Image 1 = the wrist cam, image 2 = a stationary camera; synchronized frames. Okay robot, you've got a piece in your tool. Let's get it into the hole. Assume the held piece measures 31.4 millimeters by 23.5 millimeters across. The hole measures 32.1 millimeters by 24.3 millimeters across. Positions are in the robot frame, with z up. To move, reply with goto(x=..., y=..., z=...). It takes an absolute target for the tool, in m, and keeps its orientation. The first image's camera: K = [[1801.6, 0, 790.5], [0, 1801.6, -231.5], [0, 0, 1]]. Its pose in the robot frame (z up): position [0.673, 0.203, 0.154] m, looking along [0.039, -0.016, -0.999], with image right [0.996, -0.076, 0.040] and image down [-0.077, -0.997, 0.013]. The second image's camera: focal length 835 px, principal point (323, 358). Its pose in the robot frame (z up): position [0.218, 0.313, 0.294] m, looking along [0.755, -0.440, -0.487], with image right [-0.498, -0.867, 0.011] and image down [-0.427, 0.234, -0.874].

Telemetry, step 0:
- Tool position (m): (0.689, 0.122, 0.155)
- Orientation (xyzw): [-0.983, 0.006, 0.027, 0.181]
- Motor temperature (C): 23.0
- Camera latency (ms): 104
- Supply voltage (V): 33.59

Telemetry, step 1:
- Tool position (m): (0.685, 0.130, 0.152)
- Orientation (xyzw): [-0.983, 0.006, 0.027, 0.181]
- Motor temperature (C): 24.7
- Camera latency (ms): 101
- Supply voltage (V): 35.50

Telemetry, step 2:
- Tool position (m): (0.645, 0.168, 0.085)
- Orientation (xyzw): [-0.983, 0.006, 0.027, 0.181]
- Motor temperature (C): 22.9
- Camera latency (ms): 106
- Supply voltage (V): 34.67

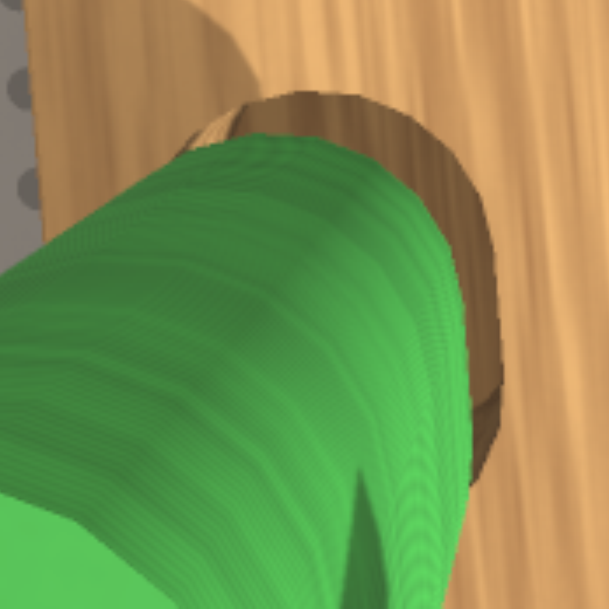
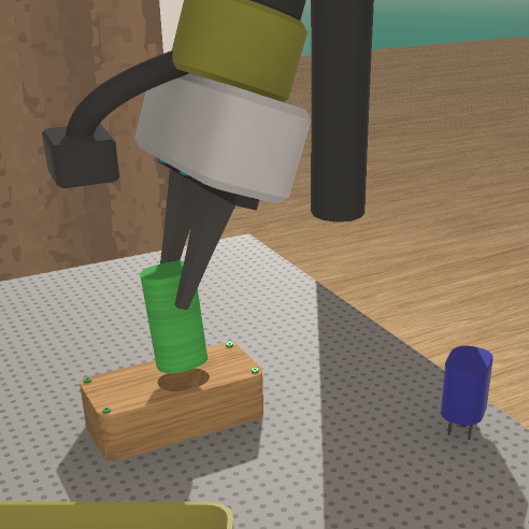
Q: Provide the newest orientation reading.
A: [-0.983, 0.006, 0.027, 0.181]
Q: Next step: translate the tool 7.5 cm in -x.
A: goto(x=0.570, y=0.168, z=0.085)
